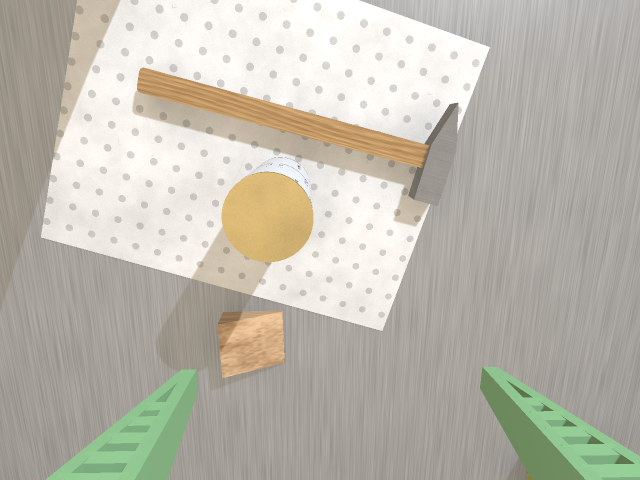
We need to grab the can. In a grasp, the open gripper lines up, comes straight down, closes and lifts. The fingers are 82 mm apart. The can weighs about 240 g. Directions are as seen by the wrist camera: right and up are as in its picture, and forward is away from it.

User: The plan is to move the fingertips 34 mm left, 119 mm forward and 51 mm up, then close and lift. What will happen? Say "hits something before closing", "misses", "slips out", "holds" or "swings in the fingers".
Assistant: misses
